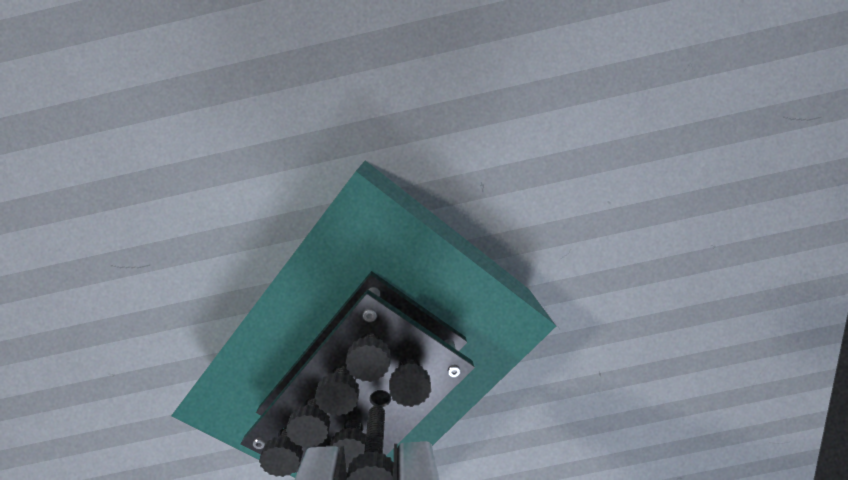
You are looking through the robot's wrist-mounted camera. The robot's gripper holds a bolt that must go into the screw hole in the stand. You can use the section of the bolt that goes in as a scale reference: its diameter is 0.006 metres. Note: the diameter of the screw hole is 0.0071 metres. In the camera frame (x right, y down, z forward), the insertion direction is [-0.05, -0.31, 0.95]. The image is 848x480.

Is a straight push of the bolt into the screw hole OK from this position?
Not yet. Shift the bolt 0.8 mm to the right and 1.1 mm further from the camera. Then push it straight in.
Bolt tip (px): (377,411)
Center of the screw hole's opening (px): (380,398)
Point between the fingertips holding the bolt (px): (371,473)
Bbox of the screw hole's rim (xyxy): [370, 391, 389, 406]
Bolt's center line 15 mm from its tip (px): (373,448)
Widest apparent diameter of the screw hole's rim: 19 px
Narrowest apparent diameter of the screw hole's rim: 15 px
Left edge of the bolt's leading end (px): (368,411)
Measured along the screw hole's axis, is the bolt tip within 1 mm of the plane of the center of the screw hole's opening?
No
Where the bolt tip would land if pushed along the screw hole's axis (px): (378,396)
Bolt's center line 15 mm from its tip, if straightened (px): (373,448)
